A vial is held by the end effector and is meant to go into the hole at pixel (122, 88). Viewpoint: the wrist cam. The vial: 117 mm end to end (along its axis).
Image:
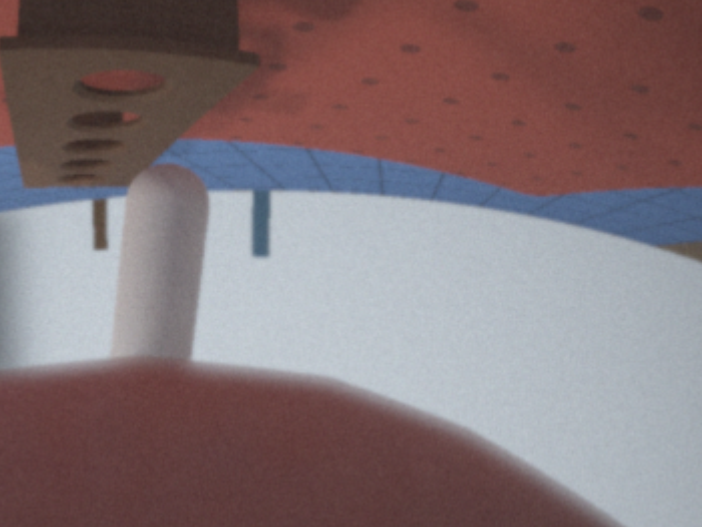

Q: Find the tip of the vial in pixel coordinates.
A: (172, 165)
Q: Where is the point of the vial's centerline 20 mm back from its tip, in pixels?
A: (162, 254)
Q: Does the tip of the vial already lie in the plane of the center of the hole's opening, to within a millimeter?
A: No
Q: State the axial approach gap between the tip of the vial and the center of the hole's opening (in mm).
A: 22 mm
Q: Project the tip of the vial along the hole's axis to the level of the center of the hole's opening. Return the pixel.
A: (171, 72)
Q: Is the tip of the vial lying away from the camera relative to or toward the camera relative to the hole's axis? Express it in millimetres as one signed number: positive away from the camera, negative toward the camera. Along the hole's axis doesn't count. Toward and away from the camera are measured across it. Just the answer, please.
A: -10
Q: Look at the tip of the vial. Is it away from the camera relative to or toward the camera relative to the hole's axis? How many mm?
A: Toward, 10 mm
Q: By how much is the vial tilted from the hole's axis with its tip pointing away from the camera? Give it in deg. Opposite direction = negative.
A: 0
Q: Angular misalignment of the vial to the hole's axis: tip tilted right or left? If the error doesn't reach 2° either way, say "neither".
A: Right
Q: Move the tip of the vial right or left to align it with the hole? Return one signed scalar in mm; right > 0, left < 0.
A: -11
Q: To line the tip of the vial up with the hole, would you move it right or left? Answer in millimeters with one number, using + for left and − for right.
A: +11
